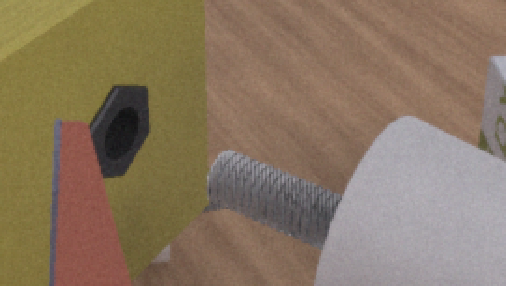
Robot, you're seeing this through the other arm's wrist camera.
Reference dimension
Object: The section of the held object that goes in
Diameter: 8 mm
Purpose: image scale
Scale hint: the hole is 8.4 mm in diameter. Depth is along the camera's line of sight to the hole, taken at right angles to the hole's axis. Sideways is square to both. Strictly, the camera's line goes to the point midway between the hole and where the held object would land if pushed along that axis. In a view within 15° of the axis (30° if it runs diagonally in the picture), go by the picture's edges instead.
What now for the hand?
It's lined up and straight, so guide it straight in.
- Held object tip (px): [220, 175]
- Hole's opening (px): [122, 133]
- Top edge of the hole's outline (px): [132, 107]
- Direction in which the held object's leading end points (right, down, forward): [-0.81, -0.25, 0.53]
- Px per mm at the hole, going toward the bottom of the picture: 6.7
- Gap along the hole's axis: 18 mm
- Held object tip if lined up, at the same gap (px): [220, 175]
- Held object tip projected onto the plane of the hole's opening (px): [121, 133]
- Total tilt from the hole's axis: 0°
